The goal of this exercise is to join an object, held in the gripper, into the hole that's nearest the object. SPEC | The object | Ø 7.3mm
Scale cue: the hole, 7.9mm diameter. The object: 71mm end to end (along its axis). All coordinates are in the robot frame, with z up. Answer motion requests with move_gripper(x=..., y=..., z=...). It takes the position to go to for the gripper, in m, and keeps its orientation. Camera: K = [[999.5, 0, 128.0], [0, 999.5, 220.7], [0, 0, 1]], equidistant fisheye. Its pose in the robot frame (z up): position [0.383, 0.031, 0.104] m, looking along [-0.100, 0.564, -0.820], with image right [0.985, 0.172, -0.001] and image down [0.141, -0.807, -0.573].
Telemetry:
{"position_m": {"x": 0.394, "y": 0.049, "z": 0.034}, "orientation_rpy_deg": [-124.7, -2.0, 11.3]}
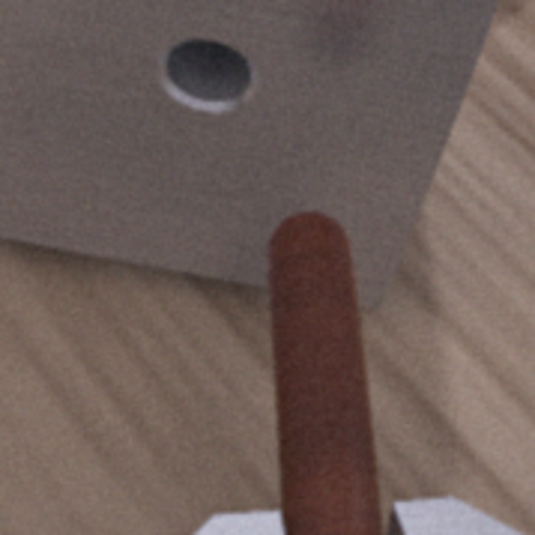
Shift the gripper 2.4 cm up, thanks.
move_gripper(x=0.394, y=0.049, z=0.058)
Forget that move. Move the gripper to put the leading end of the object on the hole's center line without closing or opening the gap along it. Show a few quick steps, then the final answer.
Now at {"x": 0.394, "y": 0.049, "z": 0.034}
Move by {"x": -0.011, "y": 0.001, "z": 0.004}
x: 0.394 - 0.011 = 0.383
y: 0.049 + 0.001 = 0.050
z: 0.034 + 0.004 = 0.038
Final answer: move_gripper(x=0.383, y=0.050, z=0.038)
